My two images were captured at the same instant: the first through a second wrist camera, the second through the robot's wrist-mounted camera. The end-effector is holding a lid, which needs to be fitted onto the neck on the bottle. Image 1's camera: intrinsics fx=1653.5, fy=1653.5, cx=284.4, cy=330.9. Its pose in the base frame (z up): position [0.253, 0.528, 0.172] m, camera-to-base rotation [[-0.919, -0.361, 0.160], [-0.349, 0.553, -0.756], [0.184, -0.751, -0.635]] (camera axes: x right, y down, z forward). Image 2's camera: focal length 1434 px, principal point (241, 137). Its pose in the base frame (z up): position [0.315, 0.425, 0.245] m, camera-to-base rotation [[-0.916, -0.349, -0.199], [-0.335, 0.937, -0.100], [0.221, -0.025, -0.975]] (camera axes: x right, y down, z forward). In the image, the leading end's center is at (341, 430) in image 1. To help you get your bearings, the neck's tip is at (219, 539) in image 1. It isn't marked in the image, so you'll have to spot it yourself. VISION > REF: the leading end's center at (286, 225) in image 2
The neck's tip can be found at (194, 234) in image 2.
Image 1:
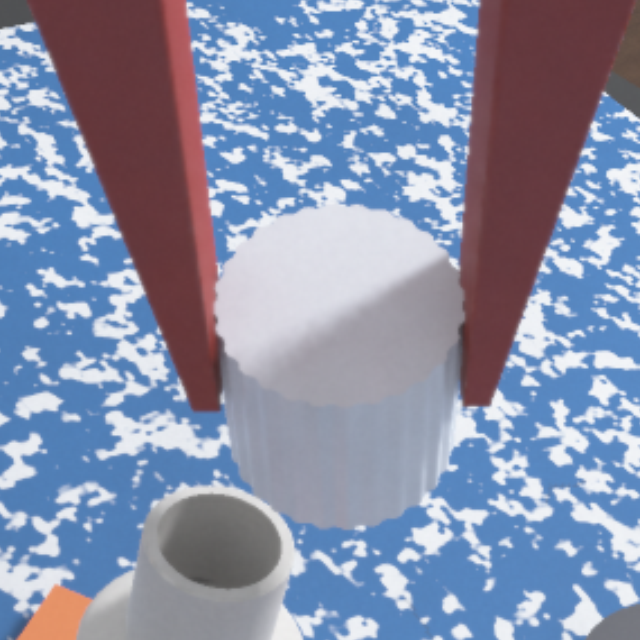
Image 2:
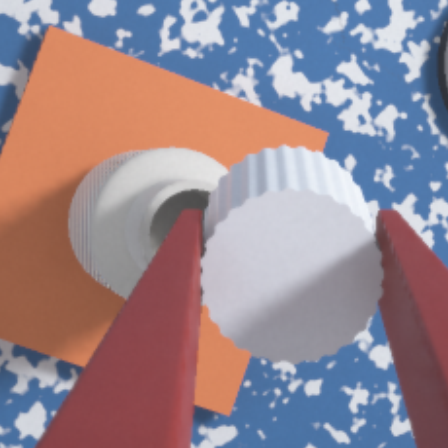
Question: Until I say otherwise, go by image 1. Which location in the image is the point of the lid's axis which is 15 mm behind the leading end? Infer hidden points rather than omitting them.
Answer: (339, 337)
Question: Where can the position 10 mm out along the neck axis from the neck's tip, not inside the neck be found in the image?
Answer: (236, 468)
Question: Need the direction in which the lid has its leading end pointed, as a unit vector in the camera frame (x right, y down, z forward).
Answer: [0.04, 0.58, 0.82]
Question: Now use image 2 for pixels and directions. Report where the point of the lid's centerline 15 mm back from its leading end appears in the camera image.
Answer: (290, 262)
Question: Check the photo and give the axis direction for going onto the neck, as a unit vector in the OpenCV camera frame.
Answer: [-0.22, 0.02, 0.98]
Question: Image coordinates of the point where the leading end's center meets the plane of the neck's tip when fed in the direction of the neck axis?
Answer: (258, 221)
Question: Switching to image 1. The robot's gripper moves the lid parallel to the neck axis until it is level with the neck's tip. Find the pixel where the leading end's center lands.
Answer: (309, 539)
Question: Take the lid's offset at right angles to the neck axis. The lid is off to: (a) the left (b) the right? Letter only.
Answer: b
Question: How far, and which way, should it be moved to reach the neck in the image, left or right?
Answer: 8.6 mm left
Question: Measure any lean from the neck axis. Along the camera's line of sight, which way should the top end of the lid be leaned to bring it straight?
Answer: Away from the camera
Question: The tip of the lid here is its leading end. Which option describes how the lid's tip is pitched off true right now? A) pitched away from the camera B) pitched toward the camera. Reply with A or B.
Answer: A
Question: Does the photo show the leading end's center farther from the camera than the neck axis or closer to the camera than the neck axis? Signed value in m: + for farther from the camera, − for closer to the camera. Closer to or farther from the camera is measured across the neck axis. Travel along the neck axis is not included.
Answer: 0.0032
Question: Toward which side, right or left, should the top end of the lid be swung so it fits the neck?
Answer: right
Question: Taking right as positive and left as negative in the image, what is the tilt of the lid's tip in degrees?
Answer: 10°
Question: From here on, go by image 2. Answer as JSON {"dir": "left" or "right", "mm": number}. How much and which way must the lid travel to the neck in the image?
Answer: {"dir": "left", "mm": 9.0}
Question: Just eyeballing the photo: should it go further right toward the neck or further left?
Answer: It should go further left.
